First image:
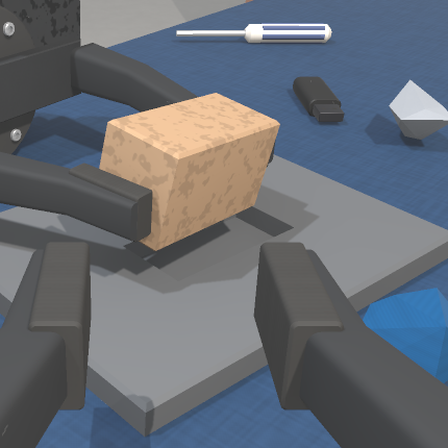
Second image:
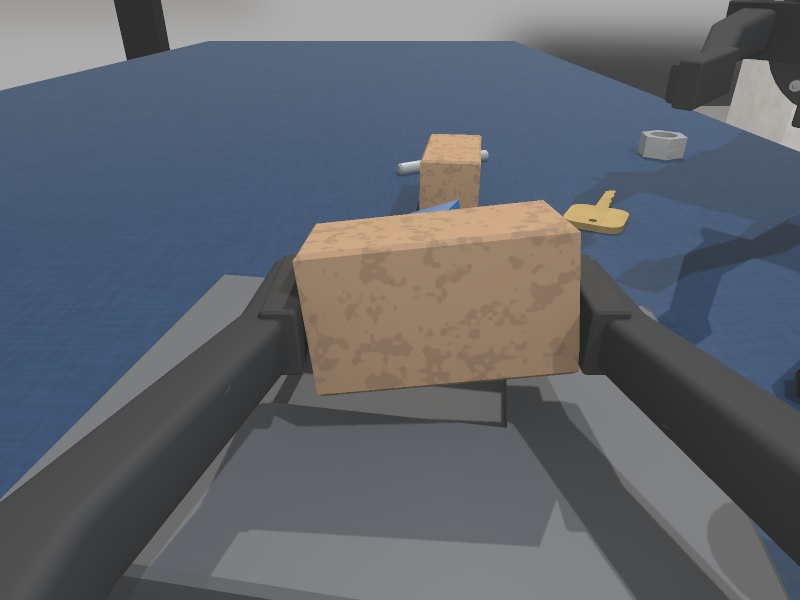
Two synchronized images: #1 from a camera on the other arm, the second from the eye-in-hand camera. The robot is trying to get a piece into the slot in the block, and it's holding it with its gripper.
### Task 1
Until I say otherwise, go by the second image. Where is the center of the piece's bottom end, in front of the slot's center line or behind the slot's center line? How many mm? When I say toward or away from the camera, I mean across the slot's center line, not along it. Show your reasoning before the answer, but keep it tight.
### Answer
The second image: leading end at (443, 357), slot at (395, 379)
The first image: leading end at (176, 210), slot at (210, 236)
Let g be the gap along the axis, d the offset away from the second image's camera, and s the offset to the right in the second image
s ≈ 11.4 mm
In the second image it looks 4.9 mm out along the axis: 0.8 g + 0.6 d - 0.03 s = 4.9
In the first image it looks 7.4 mm out along the axis: 0.87 g - 0.29 d - 0.4 s = 7.4
Solving: g = 11.5 mm, d = -6.6 mm
So: 6.6 mm in front
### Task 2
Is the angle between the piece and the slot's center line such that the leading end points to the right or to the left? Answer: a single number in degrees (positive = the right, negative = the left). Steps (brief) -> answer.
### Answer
Leading end at (443, 357)
30 mm back along its center line: (432, 232)
If it were straight, that would be at (448, 238)
The difference has a component of 16.0 px to the left
At about 4.78 px/mm, that's 16.0 / 4.78 = 3.3 mm
Its back end leans asin(3.3 / 30) = 6° that way, so its leading end points to the right
So: 6
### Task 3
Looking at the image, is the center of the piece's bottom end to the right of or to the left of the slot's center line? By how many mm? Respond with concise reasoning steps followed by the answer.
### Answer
Leading end at (443, 357), slot at (395, 379)
Gap along the axis ≈ 11.6 mm
Pushed straight in, it lands at (441, 397)
Its miss has a component of 45.7 px to the right
Scale that way ≈ 4.02 px/mm
Offset = 45.7 / 4.02 = 11.4 mm
So: 11.4 mm right
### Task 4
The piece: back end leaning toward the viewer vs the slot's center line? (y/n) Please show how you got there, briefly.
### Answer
Leading end at (443, 357)
30 mm back along its center line: (432, 232)
If it were straight, that would be at (448, 238)
The difference has a component of 6.7 px away from the viewer
At about 1.82 px/mm, that's 6.7 / 1.82 = 3.7 mm
Its back end leans asin(3.7 / 30) = 7° that way, so its leading end points toward the viewer
So: No
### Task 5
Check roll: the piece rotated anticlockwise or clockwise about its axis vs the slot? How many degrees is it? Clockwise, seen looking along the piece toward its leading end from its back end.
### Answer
9° anticlockwise
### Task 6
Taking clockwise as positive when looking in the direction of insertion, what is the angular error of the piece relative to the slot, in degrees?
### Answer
-9°
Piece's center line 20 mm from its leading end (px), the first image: (190, 155)
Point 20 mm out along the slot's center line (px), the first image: (215, 183)
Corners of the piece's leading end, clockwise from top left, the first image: (95, 214), (193, 177), (249, 207), (154, 251)
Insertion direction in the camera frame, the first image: [-0.02, 0.82, 0.58]
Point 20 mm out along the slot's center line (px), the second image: (395, 311)
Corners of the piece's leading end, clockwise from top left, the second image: (336, 344), (544, 325), (572, 373), (323, 396)
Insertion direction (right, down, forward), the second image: [0.00, 0.88, 0.48]
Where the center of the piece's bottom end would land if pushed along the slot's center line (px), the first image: (174, 241)
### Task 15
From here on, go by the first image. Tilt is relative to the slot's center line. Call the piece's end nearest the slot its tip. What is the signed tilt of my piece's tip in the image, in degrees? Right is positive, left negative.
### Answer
-9°
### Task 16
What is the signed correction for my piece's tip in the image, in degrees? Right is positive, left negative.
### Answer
9°
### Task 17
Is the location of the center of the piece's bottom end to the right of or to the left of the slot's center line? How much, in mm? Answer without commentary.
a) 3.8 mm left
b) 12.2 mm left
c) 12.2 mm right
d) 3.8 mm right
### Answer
b
